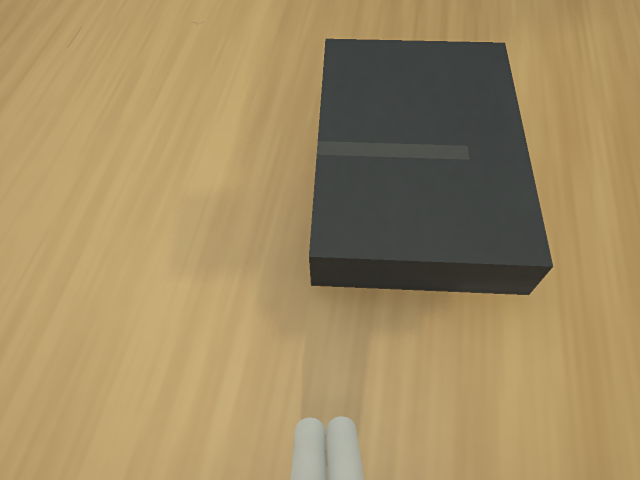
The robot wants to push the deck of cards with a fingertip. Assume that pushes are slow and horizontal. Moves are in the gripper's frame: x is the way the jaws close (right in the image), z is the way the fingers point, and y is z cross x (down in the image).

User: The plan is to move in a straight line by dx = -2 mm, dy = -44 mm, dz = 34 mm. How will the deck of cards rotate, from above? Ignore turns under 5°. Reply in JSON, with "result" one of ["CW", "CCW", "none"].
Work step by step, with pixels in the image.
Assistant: The push goes from [326, 460] to [312, 235].
In the image, it goes mostly up.
The center of mass is at [416, 153].
The push's line passes left of the center of mass.
Pushing up, left of the center of mass, turns it clockwise.
Answer: {"result": "CW"}

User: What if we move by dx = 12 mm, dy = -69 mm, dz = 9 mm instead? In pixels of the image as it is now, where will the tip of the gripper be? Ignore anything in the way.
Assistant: [371, 129]

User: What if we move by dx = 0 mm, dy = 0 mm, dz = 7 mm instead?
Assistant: [325, 442]
